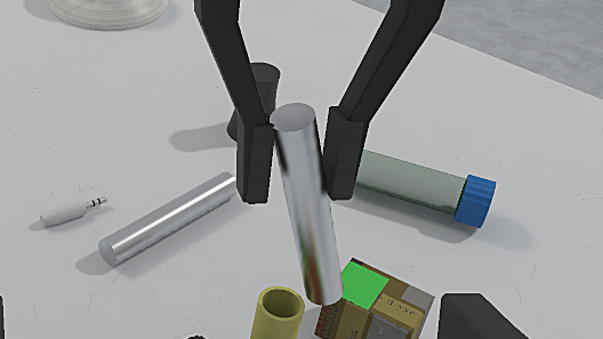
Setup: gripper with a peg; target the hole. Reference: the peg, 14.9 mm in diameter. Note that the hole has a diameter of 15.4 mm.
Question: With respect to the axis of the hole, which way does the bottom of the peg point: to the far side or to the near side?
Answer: Far side

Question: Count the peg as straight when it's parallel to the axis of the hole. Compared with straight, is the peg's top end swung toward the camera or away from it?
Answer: The top end is swung toward the camera.

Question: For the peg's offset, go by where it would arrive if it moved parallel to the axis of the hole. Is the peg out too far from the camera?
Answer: Yes

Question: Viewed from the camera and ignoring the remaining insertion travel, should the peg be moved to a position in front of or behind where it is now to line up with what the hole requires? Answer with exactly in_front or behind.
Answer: in_front

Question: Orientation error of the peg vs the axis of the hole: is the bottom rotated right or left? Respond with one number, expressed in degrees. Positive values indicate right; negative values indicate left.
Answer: 16

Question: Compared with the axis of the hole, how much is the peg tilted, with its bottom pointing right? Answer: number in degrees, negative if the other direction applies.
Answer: 16

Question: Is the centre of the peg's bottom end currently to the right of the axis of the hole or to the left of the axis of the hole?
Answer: Right

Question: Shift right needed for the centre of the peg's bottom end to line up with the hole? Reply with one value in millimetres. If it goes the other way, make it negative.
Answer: -14.9

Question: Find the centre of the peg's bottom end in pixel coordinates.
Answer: (324, 290)

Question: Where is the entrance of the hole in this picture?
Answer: (281, 303)

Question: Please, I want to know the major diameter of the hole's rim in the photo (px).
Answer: 39

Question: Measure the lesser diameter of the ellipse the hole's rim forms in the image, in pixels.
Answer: 28

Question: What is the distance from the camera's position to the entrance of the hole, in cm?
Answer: 34.7 cm

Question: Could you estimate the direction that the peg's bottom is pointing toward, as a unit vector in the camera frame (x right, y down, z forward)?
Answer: [0.27, 0.71, 0.65]

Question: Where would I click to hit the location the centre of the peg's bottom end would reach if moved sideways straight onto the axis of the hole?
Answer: (284, 290)

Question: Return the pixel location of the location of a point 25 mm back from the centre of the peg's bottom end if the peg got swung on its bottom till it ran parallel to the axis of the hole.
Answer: (337, 244)

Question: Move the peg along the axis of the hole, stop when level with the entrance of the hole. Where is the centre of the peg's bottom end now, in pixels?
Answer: (320, 303)
